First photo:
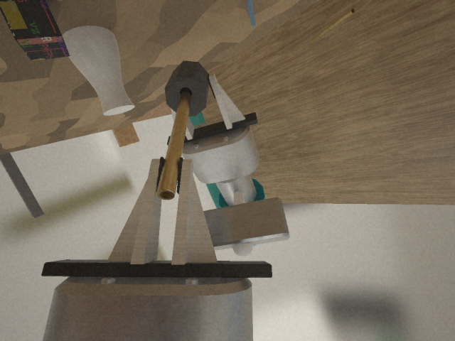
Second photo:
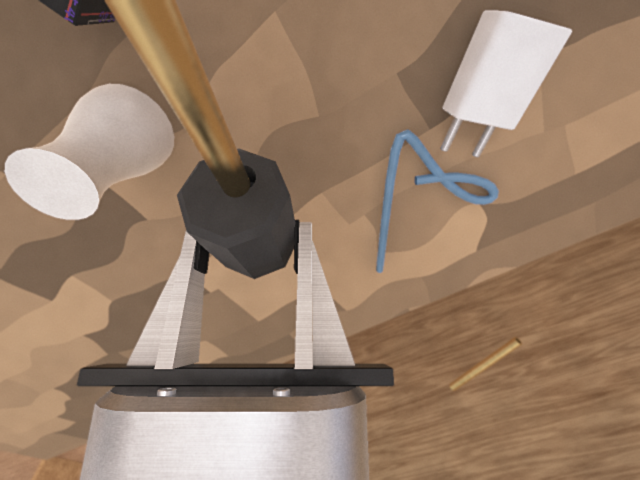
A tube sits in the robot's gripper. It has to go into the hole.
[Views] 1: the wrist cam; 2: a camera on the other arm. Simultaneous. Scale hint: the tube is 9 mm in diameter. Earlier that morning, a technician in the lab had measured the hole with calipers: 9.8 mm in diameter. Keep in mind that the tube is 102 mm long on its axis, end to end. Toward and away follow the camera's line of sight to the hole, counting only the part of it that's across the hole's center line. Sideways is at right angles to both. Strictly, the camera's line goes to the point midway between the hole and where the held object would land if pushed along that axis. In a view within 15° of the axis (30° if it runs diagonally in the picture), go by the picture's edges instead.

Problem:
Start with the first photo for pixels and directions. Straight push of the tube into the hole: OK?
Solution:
No. Swing the tube's rear end 3 deg to the left, pivoting on its tip. Shift the tube 1.0 mm to the left and 2.9 mm nearer to the camera. Then push it straight in.

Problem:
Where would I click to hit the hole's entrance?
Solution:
[185, 93]

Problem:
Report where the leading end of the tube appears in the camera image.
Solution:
[186, 96]

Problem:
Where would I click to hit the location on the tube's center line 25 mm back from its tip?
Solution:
[182, 112]

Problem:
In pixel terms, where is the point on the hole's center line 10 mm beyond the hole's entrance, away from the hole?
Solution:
[184, 98]

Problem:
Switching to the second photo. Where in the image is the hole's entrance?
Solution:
[241, 177]

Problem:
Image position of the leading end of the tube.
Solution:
[236, 184]

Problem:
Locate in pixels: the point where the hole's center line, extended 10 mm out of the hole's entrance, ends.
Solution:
[232, 159]

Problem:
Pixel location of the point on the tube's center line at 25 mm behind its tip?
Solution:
[210, 133]

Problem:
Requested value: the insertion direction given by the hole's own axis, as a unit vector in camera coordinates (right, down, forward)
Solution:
[0.00, 0.36, 0.93]

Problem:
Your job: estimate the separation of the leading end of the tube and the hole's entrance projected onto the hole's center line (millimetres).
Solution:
0.4

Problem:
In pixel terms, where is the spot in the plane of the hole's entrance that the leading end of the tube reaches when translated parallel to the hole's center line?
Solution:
[236, 185]

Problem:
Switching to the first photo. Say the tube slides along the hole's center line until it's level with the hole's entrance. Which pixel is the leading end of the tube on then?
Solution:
[186, 96]

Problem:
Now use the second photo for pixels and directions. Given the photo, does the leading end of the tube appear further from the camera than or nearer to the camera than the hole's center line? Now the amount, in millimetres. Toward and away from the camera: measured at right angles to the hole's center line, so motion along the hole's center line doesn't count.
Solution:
2.0 mm nearer

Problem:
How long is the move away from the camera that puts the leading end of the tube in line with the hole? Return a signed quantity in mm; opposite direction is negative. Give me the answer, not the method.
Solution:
2.0
